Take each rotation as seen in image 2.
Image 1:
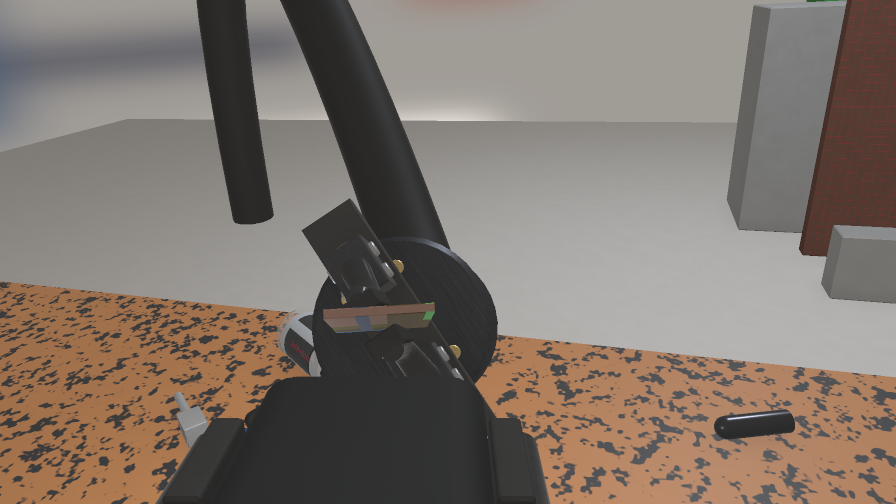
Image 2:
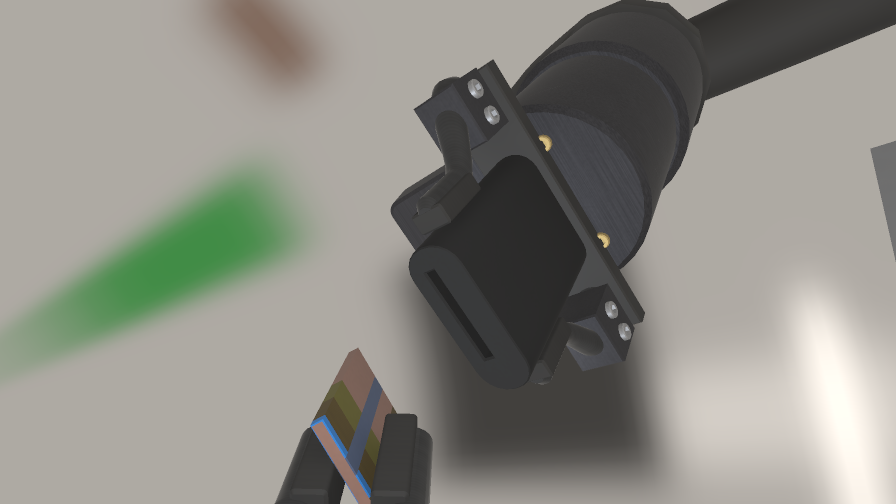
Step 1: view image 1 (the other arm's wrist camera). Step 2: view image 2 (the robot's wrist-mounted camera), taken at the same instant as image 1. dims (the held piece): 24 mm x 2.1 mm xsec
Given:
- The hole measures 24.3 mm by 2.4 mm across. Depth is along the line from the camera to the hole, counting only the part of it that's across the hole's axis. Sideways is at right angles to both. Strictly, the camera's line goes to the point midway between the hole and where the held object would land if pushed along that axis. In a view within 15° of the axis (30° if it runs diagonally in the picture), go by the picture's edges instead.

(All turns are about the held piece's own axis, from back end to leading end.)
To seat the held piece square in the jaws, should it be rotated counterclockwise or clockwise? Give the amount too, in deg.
30° clockwise

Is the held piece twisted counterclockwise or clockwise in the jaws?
Counterclockwise
